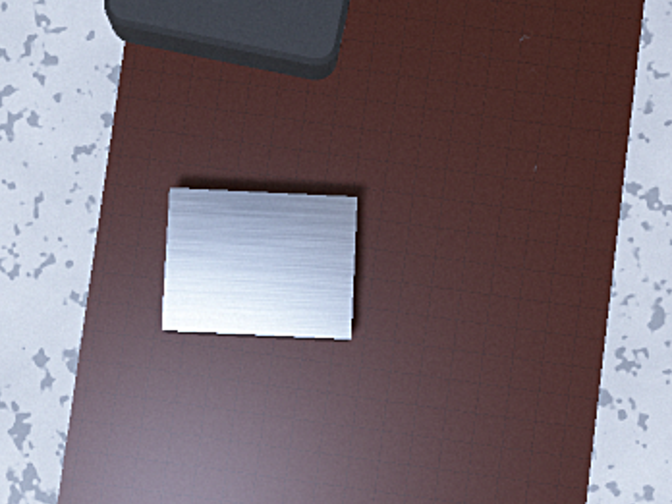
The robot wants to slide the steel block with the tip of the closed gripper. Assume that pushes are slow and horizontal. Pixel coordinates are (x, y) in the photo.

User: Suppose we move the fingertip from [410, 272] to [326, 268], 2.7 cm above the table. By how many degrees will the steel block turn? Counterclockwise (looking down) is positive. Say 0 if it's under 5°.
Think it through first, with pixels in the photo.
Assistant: In the photo, it goes mostly left.
The center of mass is at [260, 266].
The push's line passes through the center of mass.
Pushing left, through the center of mass, slides it with almost no turn.
Answer: 0
